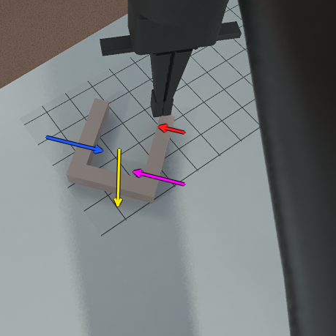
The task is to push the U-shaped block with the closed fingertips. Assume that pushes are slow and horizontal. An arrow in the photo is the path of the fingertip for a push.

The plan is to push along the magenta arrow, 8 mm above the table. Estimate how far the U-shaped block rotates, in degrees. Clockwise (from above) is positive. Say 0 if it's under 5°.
8
